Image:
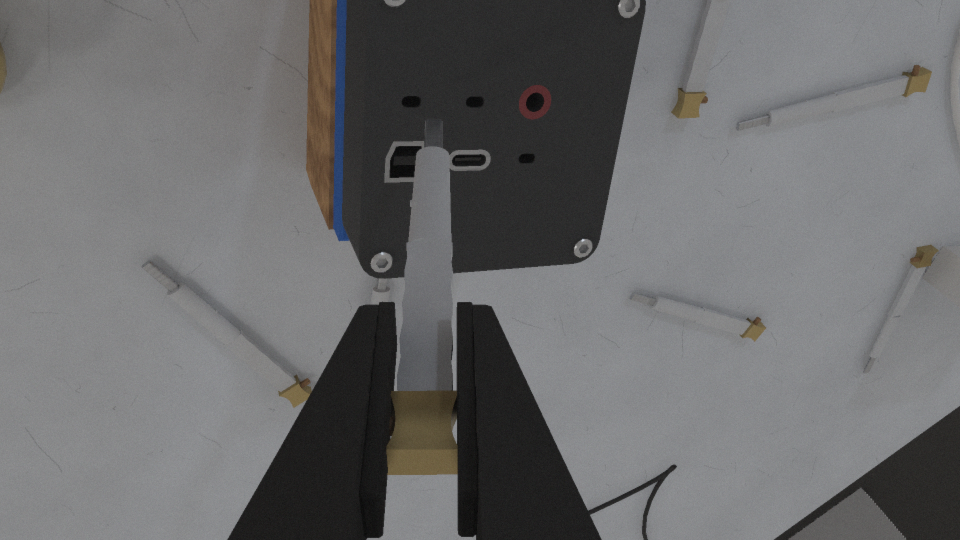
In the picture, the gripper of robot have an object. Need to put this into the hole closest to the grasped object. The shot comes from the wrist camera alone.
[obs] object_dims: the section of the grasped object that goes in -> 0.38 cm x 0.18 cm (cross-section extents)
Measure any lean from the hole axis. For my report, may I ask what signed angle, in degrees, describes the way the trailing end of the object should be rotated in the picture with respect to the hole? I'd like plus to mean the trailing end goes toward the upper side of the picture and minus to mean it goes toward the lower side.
+10°

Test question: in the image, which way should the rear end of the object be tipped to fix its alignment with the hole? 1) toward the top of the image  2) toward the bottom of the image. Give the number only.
1

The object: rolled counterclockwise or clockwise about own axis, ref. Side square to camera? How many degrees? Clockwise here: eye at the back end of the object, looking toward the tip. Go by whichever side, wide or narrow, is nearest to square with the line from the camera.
2° counterclockwise

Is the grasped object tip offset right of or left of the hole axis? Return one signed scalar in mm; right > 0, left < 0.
+2

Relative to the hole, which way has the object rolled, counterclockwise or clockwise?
Counterclockwise

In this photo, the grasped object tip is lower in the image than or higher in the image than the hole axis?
Lower

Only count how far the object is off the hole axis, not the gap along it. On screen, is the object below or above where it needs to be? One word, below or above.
below

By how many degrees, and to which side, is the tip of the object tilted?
18° to the right

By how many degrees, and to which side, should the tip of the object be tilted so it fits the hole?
18° to the left

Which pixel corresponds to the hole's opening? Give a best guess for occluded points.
[411, 102]

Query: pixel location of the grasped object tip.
[433, 121]

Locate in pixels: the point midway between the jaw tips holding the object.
[426, 322]

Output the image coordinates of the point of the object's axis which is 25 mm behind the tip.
[431, 187]

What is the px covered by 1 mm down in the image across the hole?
4.3

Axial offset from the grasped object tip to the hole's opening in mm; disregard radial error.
12 mm

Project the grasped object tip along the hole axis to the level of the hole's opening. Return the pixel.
[418, 104]

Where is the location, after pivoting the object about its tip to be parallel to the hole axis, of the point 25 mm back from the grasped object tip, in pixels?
[471, 164]
